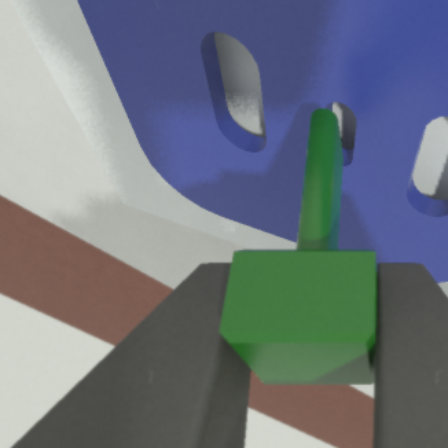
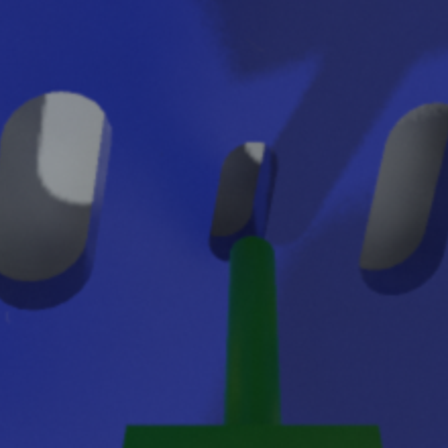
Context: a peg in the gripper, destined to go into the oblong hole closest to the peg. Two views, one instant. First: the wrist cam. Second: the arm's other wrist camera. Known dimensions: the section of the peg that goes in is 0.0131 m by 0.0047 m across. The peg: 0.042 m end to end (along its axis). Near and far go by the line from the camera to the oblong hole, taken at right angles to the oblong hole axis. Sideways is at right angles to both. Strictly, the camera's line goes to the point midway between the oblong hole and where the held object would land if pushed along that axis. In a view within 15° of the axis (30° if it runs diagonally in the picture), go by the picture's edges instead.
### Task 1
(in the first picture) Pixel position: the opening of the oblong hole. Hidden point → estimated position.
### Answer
(339, 136)
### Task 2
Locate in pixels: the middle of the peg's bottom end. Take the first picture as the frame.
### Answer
(327, 139)
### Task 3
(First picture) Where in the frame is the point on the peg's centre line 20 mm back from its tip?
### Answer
(320, 232)
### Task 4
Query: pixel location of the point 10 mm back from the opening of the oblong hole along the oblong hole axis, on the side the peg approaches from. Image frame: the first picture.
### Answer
(320, 171)
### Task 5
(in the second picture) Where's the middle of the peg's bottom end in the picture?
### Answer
(252, 290)
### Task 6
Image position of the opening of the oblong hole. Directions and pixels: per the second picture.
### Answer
(243, 203)
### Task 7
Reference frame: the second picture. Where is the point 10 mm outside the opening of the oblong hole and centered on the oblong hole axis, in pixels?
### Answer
(271, 256)
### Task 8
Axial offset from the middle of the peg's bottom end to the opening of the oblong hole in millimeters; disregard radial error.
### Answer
7.6 mm
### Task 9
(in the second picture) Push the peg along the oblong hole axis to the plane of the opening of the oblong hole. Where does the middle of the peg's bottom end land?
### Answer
(232, 248)
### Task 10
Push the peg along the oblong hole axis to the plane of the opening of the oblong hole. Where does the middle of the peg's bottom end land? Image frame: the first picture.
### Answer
(342, 112)
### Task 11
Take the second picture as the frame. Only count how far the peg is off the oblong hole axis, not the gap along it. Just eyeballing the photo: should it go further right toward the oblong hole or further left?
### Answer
It should go further right.
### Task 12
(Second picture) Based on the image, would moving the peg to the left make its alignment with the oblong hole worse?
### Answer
Yes
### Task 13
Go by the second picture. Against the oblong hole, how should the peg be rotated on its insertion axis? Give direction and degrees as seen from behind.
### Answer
Clockwise 9°
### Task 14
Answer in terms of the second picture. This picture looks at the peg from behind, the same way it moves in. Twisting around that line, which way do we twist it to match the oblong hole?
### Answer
Clockwise.
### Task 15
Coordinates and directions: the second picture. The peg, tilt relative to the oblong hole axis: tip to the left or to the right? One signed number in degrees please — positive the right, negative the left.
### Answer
14
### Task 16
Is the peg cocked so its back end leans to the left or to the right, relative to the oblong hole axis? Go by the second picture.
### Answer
left
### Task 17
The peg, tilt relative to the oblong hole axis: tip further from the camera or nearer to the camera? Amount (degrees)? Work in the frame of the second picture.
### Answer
9° further
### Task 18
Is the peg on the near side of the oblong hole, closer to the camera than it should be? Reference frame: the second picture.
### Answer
No
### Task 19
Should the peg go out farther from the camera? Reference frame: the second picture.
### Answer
No
